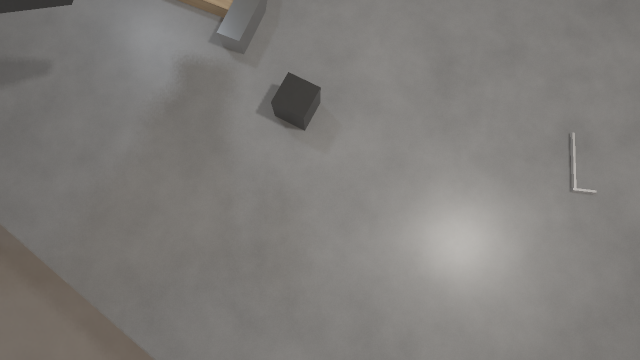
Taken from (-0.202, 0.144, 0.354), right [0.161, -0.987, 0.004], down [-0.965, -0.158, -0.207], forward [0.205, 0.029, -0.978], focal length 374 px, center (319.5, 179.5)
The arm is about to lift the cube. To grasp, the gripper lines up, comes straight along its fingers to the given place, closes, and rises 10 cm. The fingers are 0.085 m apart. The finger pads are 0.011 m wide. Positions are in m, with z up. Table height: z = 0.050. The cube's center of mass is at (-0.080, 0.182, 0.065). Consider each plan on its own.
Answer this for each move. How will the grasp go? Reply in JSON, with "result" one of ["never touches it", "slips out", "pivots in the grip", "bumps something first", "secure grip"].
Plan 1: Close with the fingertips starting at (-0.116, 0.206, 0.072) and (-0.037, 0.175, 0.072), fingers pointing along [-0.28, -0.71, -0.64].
{"result": "secure grip"}
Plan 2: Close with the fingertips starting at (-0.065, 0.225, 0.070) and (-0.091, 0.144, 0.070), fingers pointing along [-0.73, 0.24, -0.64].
{"result": "secure grip"}
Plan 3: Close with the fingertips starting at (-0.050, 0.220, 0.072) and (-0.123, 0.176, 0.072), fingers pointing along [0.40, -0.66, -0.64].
{"result": "slips out"}
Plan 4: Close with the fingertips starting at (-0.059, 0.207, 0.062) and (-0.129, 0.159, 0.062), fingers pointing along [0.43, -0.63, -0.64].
{"result": "slips out"}
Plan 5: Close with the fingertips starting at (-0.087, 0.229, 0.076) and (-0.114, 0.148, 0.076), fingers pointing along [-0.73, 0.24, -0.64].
{"result": "secure grip"}
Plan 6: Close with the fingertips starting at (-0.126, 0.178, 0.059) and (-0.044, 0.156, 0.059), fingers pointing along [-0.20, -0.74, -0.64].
{"result": "secure grip"}
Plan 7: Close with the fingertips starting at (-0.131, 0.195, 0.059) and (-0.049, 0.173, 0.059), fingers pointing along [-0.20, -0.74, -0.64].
{"result": "secure grip"}
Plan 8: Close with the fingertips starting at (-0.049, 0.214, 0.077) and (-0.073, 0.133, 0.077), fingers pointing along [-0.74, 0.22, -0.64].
{"result": "never touches it"}
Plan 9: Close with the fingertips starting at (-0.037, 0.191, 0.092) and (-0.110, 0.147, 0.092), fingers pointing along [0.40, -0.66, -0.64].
{"result": "never touches it"}
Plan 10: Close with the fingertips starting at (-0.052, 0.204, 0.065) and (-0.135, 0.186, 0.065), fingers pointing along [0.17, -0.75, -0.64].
{"result": "slips out"}
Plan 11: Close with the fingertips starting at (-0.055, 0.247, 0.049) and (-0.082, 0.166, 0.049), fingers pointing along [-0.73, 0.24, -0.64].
{"result": "bumps something first"}
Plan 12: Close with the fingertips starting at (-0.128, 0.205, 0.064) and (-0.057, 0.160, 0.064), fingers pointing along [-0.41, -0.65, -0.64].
{"result": "secure grip"}
